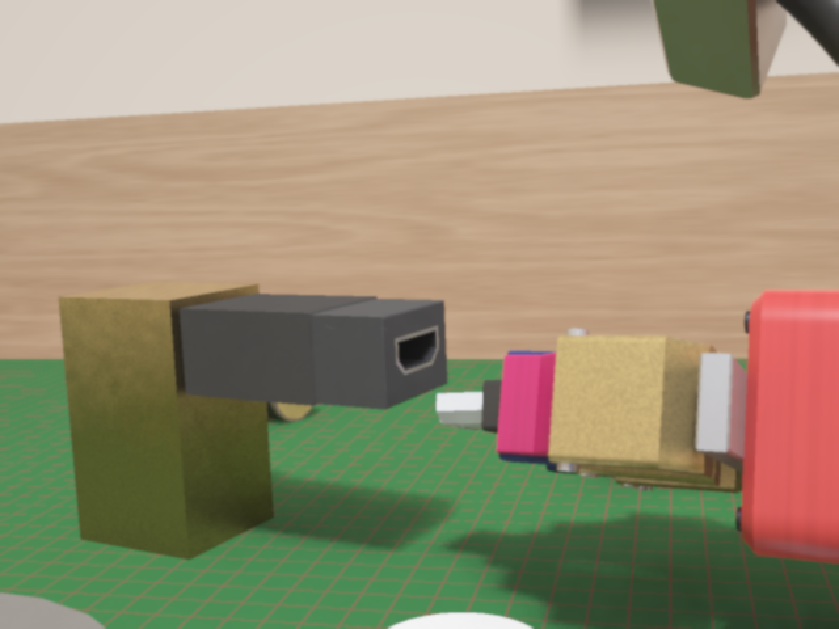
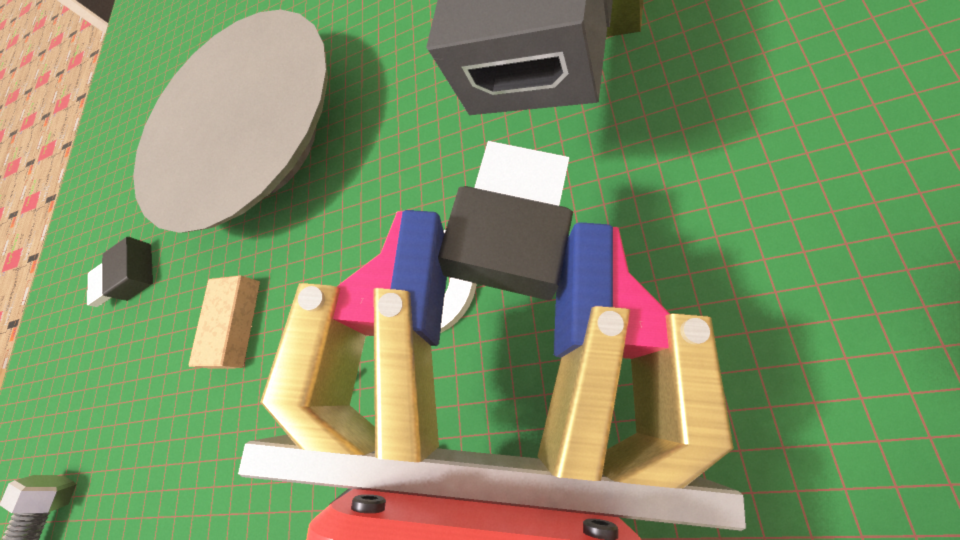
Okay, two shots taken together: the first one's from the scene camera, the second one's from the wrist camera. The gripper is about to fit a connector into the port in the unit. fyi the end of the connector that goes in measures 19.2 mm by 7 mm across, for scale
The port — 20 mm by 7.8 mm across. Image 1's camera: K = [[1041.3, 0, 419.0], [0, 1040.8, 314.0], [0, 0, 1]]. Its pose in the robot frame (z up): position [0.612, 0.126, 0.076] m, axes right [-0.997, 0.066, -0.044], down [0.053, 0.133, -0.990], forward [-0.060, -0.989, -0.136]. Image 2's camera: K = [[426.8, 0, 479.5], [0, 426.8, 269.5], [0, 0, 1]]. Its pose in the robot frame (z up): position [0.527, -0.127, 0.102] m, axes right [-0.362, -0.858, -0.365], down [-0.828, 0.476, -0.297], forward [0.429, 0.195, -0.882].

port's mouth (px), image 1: (417, 350)
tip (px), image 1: (455, 413)
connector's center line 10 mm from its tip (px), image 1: (490, 412)
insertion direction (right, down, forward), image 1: [-0.87, -0.03, 0.49]
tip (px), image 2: (527, 157)
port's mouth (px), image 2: (516, 76)
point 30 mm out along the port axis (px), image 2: (494, 203)
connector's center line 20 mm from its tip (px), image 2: (508, 230)
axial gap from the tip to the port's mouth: 10 mm
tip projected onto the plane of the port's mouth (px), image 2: (532, 119)
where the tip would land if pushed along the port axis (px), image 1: (419, 410)

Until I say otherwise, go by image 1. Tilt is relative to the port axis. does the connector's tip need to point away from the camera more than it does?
no

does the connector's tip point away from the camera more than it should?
yes

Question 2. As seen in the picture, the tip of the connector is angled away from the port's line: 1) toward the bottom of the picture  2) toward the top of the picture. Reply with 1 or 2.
1

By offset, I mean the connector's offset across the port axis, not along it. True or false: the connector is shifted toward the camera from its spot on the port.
False

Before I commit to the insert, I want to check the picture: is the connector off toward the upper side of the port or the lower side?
It's off toward the lower side in the picture.

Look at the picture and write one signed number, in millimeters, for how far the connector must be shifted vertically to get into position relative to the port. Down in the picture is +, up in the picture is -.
-15 mm

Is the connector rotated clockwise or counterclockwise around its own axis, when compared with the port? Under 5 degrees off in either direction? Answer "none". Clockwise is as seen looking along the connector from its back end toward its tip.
clockwise

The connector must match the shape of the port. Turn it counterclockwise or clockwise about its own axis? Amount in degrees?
20 degrees counterclockwise
